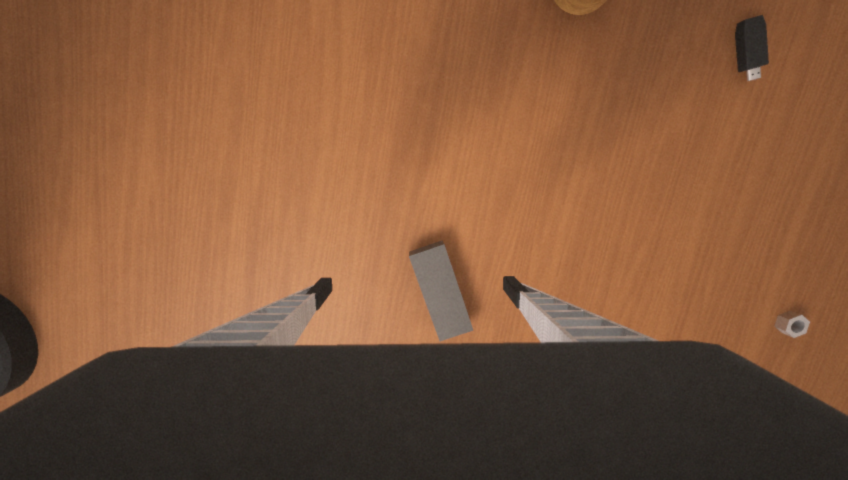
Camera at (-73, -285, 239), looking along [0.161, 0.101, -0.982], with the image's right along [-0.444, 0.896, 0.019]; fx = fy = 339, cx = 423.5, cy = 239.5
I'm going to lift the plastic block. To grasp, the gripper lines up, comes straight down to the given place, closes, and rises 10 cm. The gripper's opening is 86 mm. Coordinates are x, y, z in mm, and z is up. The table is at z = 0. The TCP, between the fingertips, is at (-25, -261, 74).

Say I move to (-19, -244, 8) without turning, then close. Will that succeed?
Yes

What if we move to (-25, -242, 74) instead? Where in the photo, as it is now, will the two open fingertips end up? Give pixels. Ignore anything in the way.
(365, 299) and (533, 297)

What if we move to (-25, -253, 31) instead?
(359, 267) and (495, 266)
